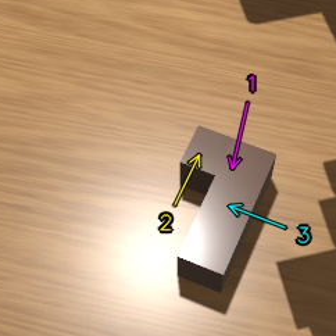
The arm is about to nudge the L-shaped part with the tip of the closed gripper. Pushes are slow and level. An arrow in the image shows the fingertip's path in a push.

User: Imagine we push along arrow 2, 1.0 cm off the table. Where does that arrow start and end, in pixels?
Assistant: From [174, 205] to [199, 155]

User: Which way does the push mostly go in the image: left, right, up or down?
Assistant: up

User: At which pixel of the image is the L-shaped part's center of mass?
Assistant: [222, 203]

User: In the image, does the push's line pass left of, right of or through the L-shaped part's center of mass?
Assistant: Left of it

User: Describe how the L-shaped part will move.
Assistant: It slides, and turns clockwise by about 35° (seen from above).
